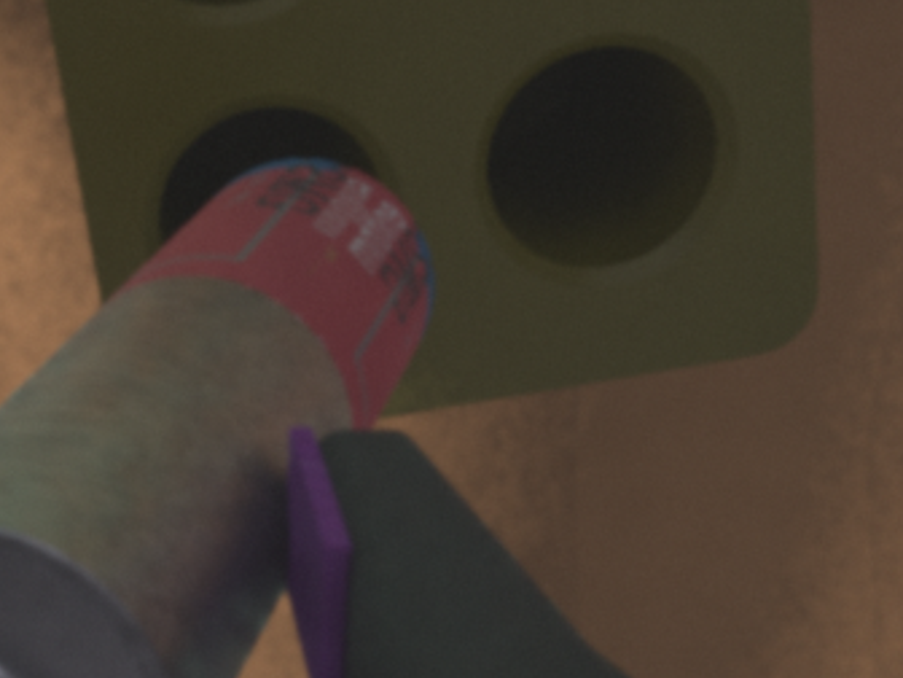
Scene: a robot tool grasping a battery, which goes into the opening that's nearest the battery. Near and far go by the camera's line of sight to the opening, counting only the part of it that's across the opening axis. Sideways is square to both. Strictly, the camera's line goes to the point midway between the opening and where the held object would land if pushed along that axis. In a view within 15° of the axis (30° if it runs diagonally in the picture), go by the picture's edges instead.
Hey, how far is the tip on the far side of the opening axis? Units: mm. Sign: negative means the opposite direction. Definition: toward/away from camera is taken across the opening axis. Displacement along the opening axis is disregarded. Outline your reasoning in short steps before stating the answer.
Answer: Tip at (310, 278), opening at (273, 222)
Gap along the axis ≈ 20.3 mm
Pushed straight in, it lands at (281, 208)
Its miss has a component of 10.0 px to the near side
Scale that way ≈ 9.98 px/mm
Offset = 10.0 / 9.98 = 1.0 mm
=> -1.0
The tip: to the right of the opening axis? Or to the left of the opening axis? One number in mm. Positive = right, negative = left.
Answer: 1.2
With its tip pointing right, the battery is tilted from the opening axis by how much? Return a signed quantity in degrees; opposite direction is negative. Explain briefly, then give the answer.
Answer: Tip at (310, 278)
50 mm back along its center line: (113, 537)
If it were straight, that would be at (425, 558)
The difference has a component of 283.2 px left
At about 16.83 px/mm, that's 283.2 / 16.83 = 16.8 mm
Its rear end leans asin(16.8 / 50) = 20° that way, so its tip points right
=> 20
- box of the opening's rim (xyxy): [159, 110, 387, 328]
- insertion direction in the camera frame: [0.00, -0.37, 0.93]
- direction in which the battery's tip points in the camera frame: [0.36, -0.35, 0.87]
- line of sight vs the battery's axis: 23 degrees
